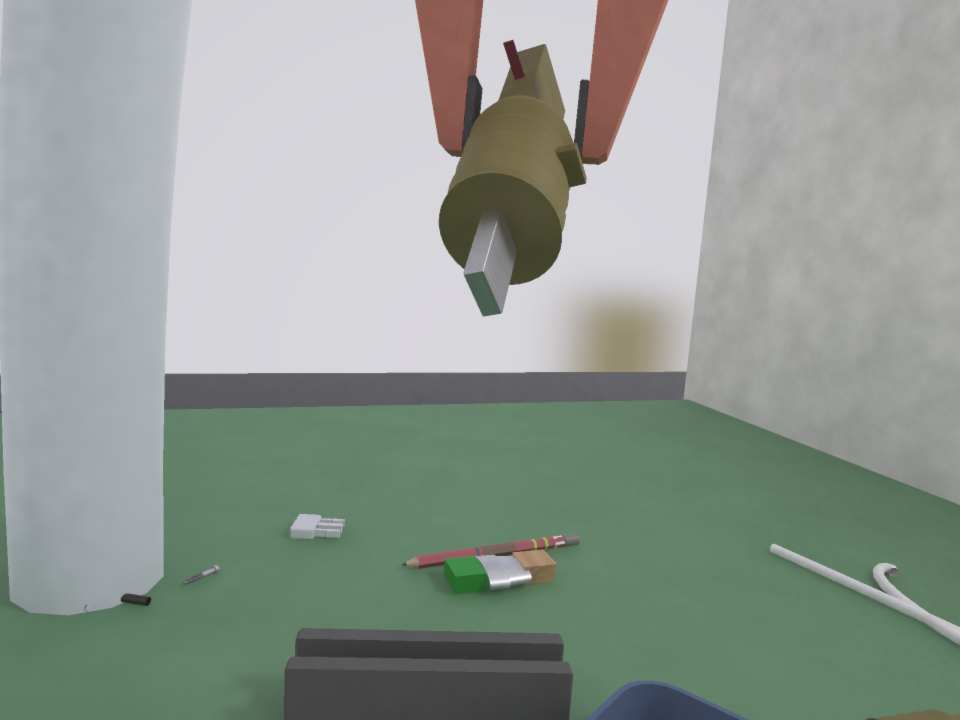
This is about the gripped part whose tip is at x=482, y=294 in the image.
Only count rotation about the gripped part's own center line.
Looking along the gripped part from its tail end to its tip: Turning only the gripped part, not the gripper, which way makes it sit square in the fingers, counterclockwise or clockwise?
counterclockwise
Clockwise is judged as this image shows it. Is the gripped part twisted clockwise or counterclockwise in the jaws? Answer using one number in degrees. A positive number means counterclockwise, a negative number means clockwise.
18
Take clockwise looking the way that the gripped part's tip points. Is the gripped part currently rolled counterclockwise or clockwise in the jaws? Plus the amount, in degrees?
clockwise, 18°
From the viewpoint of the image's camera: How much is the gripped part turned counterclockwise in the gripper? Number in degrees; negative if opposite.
18
